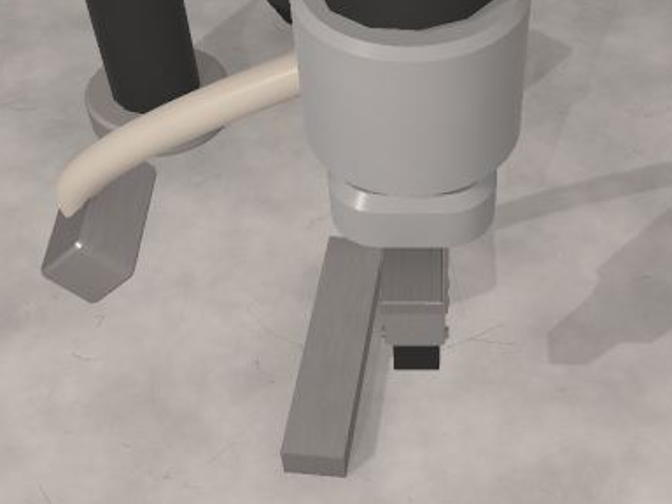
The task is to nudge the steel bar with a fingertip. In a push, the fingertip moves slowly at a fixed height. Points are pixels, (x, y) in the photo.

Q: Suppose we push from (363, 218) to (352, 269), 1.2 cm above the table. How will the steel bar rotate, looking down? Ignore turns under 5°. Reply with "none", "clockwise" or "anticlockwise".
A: none
